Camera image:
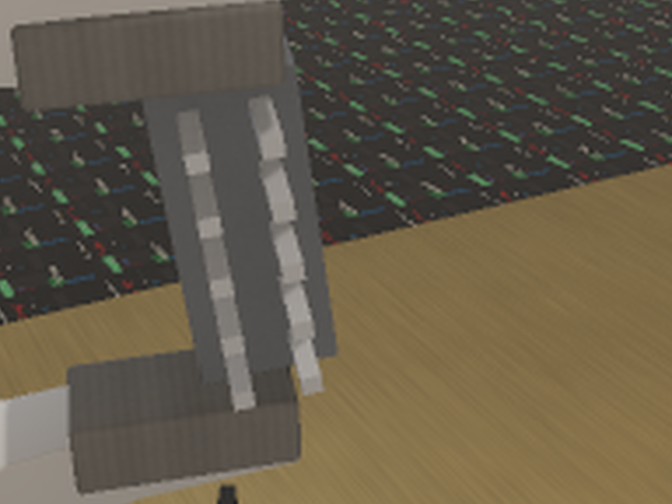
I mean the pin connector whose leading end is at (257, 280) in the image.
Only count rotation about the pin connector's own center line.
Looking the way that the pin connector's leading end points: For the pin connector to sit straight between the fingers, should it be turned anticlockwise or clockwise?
Anticlockwise

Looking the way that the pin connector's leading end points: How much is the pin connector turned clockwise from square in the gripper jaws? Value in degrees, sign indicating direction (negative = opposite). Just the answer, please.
5.7
